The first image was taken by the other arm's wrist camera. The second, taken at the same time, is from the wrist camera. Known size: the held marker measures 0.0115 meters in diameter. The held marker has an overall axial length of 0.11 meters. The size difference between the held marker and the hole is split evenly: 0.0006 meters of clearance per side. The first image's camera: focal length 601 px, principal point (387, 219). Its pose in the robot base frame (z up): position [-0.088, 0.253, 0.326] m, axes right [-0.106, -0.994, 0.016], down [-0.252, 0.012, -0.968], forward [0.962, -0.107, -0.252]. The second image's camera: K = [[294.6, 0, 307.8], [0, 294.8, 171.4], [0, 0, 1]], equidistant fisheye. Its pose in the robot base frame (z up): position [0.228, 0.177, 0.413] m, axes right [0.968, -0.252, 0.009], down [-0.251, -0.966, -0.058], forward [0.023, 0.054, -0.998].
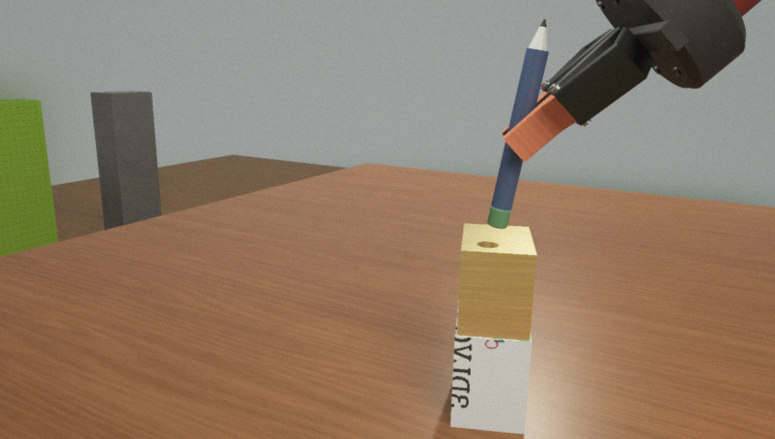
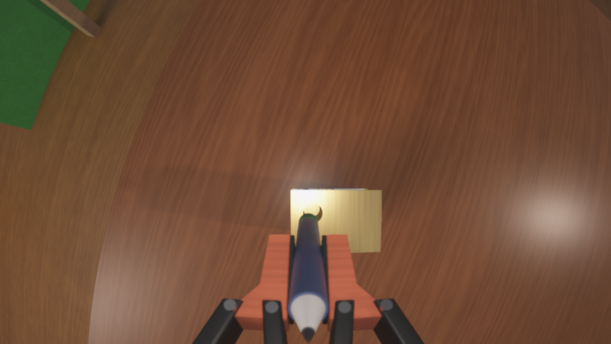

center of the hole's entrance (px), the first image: (487, 244)
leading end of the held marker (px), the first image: (496, 226)
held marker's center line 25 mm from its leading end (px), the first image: (506, 182)
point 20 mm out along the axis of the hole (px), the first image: (489, 210)
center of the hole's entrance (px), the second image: (312, 213)
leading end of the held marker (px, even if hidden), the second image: (308, 221)
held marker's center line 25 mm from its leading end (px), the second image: (308, 234)
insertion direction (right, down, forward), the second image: [-0.01, 0.06, 1.00]
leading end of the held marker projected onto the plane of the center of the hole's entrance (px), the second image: (308, 219)
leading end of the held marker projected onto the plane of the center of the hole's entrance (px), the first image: (495, 246)
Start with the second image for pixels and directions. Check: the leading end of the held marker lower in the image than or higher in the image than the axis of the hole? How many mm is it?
4 mm lower
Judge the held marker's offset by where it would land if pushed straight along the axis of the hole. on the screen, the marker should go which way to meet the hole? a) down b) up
b
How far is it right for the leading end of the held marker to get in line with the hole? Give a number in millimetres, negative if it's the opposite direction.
3
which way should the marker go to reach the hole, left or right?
right
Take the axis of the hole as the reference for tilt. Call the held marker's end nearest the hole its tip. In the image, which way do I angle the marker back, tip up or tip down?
Tip down
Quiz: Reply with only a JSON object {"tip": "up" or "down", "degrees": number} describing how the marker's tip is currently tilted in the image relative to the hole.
{"tip": "up", "degrees": 9}
